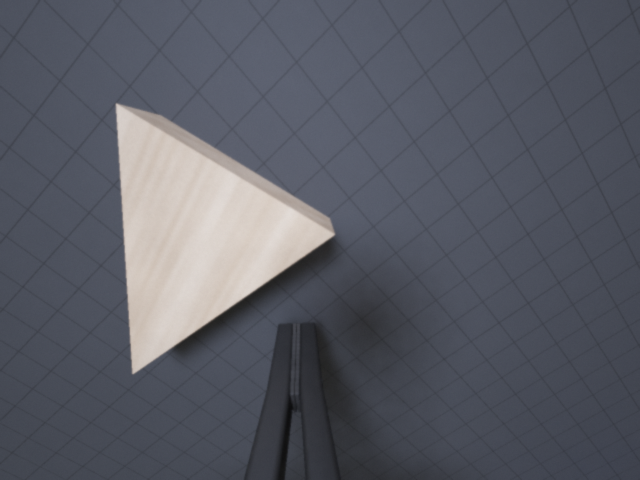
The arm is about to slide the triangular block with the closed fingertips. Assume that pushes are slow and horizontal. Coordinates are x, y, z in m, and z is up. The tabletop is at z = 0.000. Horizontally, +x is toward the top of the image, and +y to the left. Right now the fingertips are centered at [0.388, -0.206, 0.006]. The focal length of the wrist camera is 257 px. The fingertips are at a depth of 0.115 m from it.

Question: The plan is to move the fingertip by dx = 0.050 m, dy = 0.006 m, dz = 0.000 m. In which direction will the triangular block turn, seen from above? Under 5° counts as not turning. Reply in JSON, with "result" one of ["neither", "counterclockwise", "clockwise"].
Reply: {"result": "counterclockwise"}

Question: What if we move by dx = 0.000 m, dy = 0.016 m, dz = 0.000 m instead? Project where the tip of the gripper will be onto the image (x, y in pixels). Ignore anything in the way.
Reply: [262, 335]
